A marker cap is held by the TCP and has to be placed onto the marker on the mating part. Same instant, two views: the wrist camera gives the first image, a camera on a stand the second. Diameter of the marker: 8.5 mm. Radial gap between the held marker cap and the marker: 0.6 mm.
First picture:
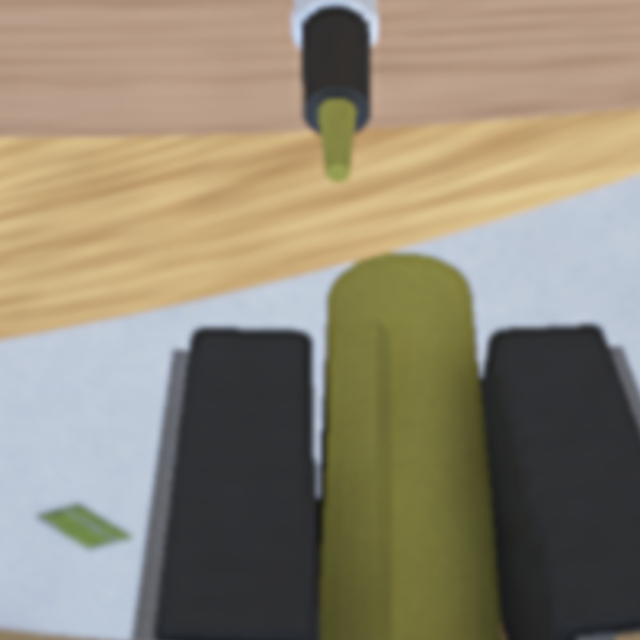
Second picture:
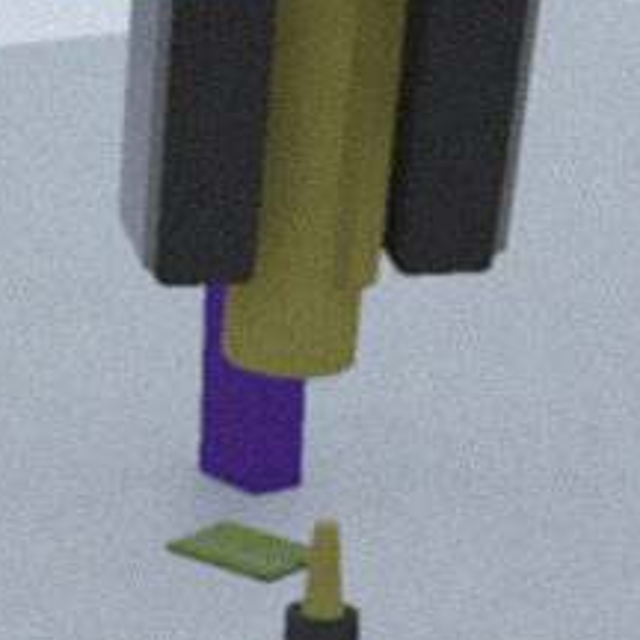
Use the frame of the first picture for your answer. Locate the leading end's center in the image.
(399, 300)
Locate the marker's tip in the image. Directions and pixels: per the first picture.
(338, 173)
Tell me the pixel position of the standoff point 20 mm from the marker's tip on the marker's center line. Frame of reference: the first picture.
(340, 323)
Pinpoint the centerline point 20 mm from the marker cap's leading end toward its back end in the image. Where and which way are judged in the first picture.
(403, 480)
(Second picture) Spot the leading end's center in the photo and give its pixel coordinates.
(288, 357)
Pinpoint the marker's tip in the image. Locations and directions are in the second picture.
(326, 523)
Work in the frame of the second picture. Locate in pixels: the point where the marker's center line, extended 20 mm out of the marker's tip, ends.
(335, 337)
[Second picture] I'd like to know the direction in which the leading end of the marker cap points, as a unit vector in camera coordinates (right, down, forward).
[-0.02, 0.94, 0.33]
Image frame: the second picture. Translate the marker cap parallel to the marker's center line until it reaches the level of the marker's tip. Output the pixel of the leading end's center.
(280, 531)
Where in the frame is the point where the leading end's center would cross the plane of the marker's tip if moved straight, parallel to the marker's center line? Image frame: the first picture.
(390, 162)
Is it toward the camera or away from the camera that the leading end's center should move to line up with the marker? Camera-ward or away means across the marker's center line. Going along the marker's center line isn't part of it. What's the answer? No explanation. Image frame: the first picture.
Away
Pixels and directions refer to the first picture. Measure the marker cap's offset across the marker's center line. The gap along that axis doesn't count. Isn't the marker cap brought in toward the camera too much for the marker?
Yes
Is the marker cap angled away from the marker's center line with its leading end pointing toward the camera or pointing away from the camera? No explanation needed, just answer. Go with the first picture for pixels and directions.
Away
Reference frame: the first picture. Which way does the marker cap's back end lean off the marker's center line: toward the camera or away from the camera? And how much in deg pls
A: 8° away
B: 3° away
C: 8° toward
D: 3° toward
D
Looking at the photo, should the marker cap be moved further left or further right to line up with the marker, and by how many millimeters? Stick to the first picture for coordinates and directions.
Further left, 5 mm
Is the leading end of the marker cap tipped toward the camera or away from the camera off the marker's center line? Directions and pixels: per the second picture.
Away
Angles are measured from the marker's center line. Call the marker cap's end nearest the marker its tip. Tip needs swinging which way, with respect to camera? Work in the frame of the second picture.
Toward the camera.
